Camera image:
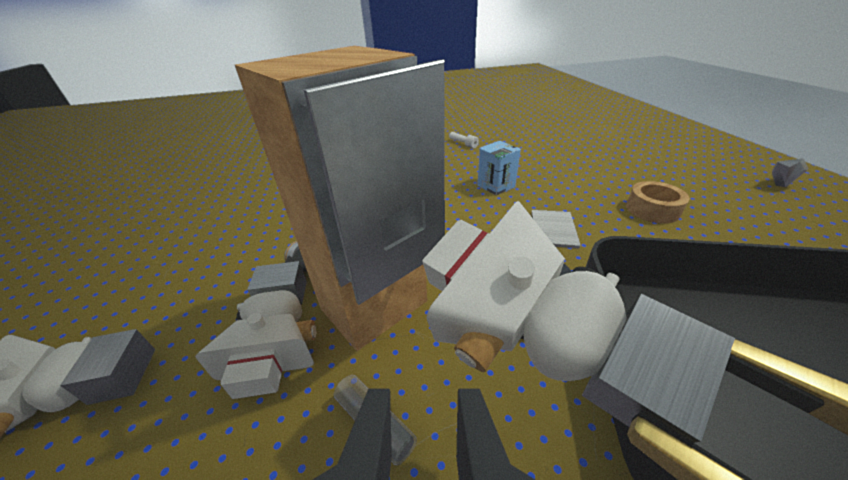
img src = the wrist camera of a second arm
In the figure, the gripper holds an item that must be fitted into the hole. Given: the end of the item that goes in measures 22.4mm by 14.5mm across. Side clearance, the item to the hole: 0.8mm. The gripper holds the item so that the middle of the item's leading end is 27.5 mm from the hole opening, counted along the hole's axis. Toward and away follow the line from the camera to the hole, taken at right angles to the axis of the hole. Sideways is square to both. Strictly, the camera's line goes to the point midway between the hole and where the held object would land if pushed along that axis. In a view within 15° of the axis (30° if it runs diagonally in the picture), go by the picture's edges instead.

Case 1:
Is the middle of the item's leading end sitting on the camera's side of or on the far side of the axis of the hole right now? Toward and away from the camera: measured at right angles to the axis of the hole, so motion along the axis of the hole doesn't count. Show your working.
Tip at (443, 250), hole at (404, 224)
Gap along the axis ≈ 27.5 mm
Pushed straight in, it lands at (397, 221)
Its miss has a component of 8.1 px towards the camera
Scale that way ≈ 1.57 px/mm
Offset = 8.1 / 1.57 = 5.2 mm
So: camera's side
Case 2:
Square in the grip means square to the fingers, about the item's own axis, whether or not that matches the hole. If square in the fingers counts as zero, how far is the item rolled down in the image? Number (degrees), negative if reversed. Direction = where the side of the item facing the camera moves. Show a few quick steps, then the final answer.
Across its tip, its midline runs from (425, 270) to (459, 231)
Square in the fingers, that would run from (424, 266) to (459, 236)
So it's rolled about 15° down in the image
So: 15
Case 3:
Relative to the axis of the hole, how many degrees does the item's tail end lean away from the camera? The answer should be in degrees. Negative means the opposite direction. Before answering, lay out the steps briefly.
If it were straight, the item would be seen about 57° from end-on
It's seen about 65° from end-on
Its tail end leans 65 - 57 = 8° away from the camera, so its tip points towards the camera
So: 8
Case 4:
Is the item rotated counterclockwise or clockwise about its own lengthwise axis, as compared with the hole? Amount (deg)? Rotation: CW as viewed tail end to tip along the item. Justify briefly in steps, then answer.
Across its tip, its midline runs from (425, 270) to (459, 231)
Matched to the hole, that would run from (424, 266) to (459, 236)
So it's rolled about 15° counterclockwise
So: counterclockwise, 15°
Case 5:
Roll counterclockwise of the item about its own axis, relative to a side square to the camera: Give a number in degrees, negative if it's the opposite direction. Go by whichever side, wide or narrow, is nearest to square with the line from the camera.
-26
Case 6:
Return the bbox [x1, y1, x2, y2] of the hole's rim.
[379, 198, 425, 251]
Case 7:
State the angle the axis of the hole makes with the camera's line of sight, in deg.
49°
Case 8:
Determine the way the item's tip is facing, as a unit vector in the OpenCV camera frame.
[-0.76, -0.43, 0.48]
